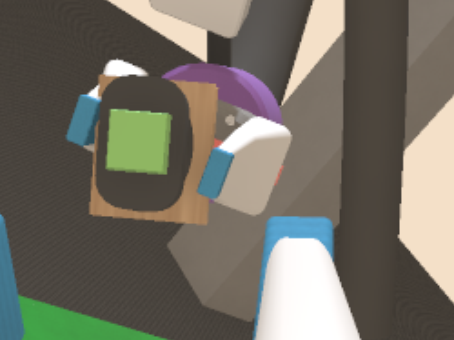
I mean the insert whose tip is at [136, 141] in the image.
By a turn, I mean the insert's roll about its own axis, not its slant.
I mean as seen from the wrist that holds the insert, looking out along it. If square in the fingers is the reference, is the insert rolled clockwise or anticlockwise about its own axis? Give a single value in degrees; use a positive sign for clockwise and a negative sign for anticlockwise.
17
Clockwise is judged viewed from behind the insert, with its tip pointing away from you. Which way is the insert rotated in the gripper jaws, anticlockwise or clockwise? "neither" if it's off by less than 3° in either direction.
clockwise
